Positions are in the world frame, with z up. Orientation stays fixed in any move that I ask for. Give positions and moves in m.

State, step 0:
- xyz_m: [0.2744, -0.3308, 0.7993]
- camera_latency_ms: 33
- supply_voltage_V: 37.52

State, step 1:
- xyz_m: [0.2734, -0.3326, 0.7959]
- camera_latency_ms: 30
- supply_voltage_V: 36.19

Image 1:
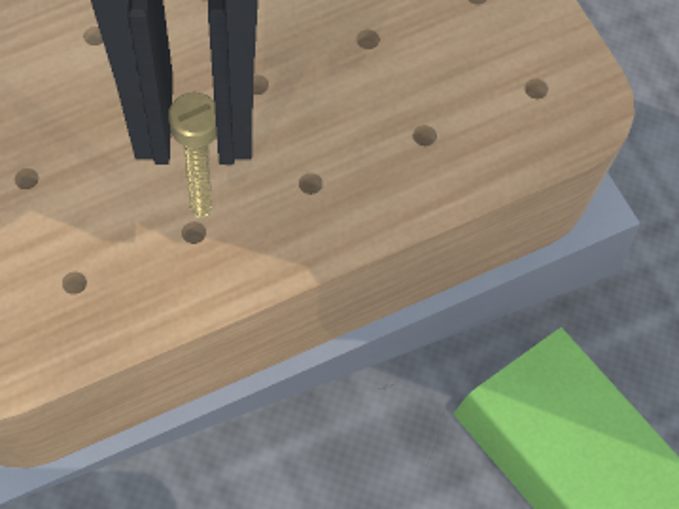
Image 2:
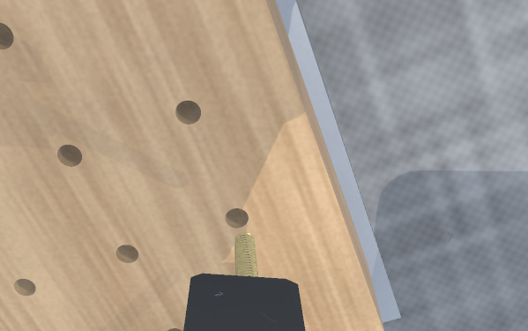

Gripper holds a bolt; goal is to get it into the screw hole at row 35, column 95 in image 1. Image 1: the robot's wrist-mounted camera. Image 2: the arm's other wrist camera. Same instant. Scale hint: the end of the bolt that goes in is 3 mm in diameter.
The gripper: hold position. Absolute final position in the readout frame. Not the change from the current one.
[0.2734, -0.3326, 0.7959]
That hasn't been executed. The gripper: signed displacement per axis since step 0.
[-0.0010, -0.0018, -0.0034]
